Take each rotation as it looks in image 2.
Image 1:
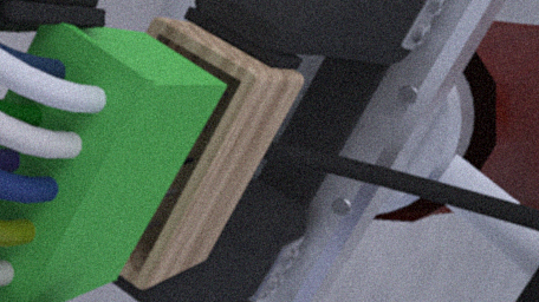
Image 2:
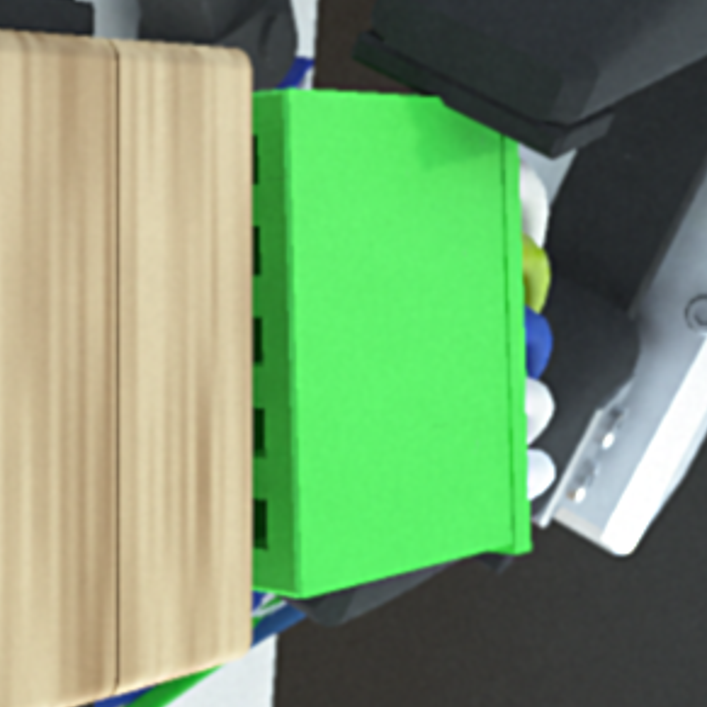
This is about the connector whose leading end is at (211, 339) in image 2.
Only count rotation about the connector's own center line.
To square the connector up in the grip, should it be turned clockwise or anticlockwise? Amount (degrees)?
31° clockwise
